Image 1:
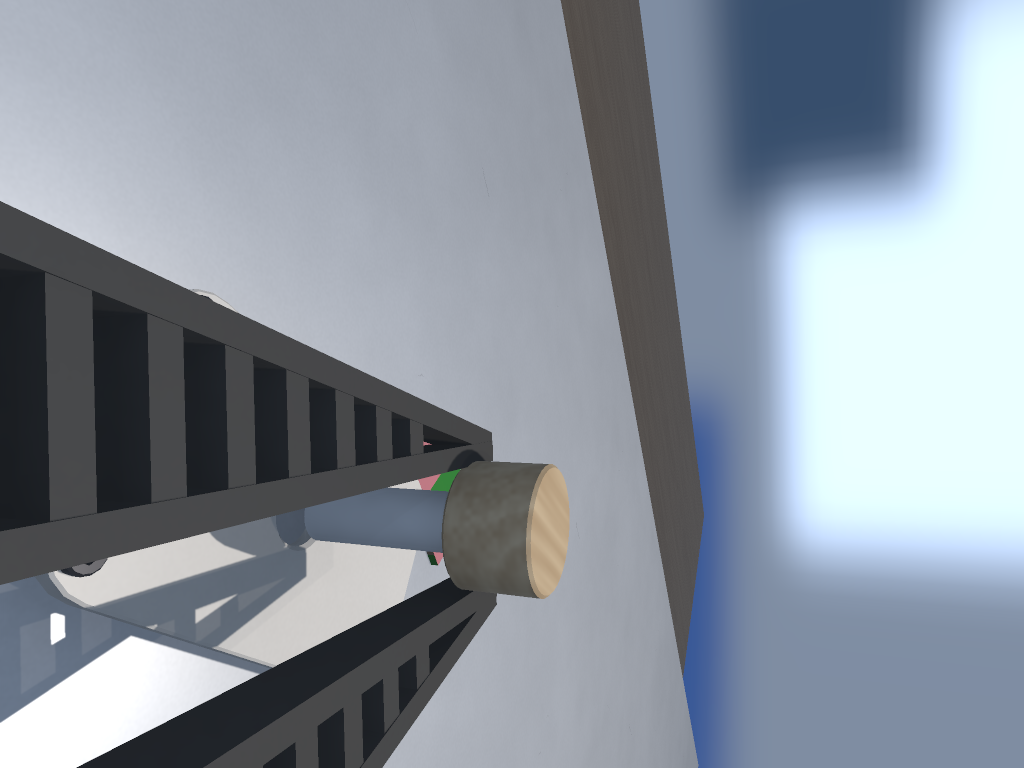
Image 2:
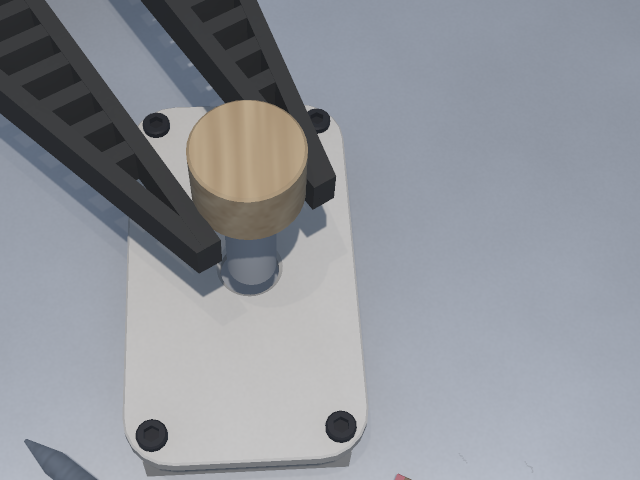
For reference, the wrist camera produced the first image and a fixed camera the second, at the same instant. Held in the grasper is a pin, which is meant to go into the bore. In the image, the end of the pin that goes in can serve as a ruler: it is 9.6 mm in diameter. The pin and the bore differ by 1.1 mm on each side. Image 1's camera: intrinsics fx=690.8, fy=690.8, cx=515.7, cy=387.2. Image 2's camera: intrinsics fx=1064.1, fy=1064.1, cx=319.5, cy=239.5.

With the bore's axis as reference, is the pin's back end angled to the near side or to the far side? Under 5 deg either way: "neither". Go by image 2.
neither

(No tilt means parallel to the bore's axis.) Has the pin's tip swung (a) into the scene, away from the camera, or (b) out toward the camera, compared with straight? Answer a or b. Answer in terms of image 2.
a

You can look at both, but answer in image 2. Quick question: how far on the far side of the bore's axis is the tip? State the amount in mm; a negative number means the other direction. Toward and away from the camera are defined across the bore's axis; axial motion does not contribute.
-0.9

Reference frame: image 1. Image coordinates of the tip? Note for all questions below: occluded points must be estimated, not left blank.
(322, 511)

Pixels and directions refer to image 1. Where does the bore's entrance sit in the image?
(302, 511)

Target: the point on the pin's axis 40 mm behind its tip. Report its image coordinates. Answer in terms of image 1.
(545, 530)

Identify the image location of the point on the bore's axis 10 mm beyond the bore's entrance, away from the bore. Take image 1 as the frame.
(351, 514)

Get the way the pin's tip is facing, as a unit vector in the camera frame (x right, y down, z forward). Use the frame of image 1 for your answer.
[-0.93, 0.00, 0.36]

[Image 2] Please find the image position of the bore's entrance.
(249, 266)

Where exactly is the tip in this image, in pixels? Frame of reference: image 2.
(251, 262)

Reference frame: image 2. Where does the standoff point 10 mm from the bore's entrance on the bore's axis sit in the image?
(248, 241)

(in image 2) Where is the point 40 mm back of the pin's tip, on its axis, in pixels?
(247, 151)

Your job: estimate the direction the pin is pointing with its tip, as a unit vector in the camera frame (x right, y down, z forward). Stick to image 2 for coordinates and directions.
[-0.04, 0.47, 0.88]

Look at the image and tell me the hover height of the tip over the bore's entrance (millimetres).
3.3 mm

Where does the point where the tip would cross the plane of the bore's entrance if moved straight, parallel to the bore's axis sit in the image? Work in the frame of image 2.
(252, 270)

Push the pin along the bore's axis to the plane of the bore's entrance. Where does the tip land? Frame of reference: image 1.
(306, 510)

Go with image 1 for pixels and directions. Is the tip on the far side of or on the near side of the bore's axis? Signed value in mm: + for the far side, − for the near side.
1.0

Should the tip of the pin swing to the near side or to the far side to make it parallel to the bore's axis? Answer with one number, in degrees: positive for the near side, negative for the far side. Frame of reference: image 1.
-1.8

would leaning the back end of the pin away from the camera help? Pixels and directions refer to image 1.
no
